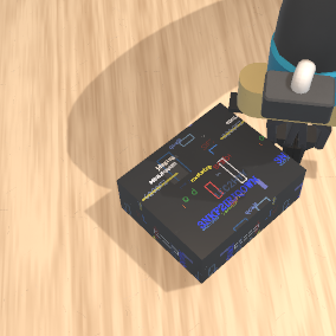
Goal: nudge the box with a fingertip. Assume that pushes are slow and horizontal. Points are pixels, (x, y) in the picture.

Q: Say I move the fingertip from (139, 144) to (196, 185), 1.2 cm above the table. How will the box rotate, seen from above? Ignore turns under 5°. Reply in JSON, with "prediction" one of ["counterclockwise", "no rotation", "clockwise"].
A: {"prediction": "no rotation"}
